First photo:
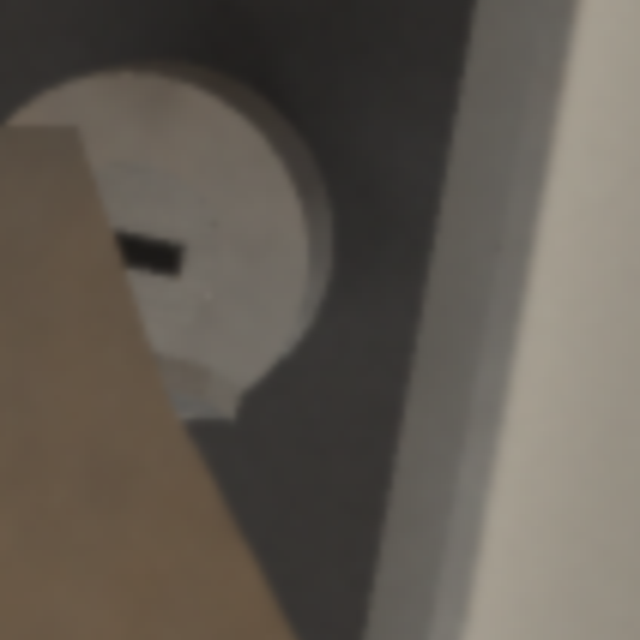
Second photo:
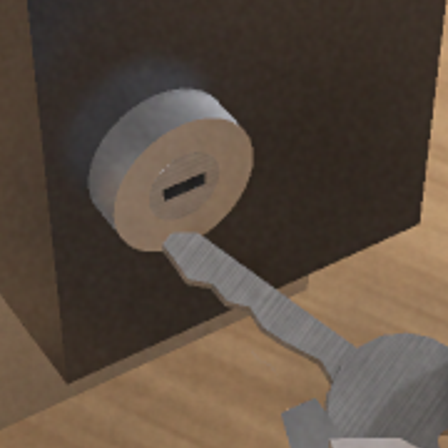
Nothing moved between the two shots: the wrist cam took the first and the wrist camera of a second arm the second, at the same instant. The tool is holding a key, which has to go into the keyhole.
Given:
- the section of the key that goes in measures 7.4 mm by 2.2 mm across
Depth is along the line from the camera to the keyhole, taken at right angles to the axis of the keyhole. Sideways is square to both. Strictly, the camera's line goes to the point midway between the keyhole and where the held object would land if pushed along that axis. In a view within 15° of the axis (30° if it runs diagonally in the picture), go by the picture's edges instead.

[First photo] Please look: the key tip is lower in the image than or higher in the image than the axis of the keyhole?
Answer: lower

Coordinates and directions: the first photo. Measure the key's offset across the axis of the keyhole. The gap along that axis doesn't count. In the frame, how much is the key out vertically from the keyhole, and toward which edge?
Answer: 8 mm, toward the bottom edge

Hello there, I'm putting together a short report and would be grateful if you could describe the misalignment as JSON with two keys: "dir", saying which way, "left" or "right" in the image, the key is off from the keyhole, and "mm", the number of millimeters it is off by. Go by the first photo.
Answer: {"dir": "right", "mm": 11}

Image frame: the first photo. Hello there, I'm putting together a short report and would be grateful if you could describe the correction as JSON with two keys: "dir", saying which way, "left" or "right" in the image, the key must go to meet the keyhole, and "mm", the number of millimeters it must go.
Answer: {"dir": "left", "mm": 11}

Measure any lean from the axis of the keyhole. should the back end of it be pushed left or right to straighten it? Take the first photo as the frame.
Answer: right

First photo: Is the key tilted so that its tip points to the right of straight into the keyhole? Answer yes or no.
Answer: yes

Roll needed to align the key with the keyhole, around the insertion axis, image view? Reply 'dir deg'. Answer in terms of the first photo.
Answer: cw 10

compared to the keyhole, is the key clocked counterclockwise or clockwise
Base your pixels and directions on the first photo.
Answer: counterclockwise

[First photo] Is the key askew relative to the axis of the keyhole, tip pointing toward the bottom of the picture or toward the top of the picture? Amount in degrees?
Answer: down, 24 deg

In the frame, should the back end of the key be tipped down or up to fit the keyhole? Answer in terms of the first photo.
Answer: down

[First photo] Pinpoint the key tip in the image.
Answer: x=224, y=403

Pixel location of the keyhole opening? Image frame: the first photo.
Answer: x=131, y=251

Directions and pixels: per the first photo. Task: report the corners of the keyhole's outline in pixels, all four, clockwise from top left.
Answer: x=82, y=222, x=186, y=244, x=180, y=279, x=77, y=258

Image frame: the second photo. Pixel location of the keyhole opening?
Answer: x=184, y=186

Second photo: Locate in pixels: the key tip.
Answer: x=166, y=241

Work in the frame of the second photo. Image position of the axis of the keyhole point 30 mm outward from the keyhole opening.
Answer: x=285, y=301

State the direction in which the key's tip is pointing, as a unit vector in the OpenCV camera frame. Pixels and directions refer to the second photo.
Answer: [-0.81, -0.59, 0.03]

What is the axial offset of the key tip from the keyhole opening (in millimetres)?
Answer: 14 mm

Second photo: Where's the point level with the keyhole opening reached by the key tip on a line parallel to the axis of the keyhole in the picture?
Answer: x=119, y=186

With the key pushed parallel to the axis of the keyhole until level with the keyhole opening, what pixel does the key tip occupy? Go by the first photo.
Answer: x=273, y=359
